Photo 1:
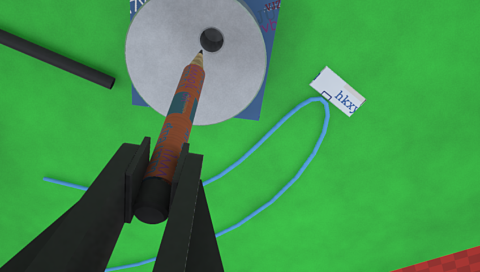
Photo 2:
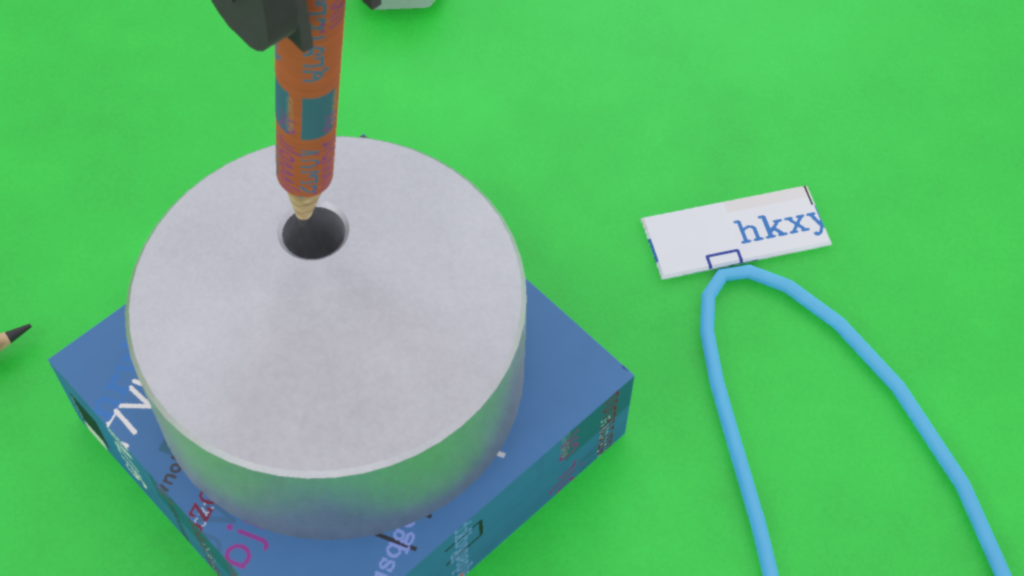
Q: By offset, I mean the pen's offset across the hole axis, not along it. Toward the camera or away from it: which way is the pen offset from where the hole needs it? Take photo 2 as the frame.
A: Toward
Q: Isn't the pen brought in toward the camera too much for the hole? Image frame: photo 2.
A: Yes
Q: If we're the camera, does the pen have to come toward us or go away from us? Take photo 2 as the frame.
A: away from us
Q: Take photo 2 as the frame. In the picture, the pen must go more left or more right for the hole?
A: More right
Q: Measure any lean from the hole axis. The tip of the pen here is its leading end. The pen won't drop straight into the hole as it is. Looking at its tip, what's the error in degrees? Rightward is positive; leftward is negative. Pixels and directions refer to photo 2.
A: -5.2°
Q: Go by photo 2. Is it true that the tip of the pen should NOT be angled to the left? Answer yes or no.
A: yes
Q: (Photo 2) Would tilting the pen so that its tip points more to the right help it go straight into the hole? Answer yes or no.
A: yes
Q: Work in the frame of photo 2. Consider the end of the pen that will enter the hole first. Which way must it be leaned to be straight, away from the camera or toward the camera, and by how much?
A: Toward the camera, 11.8°
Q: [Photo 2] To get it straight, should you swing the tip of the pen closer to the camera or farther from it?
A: closer
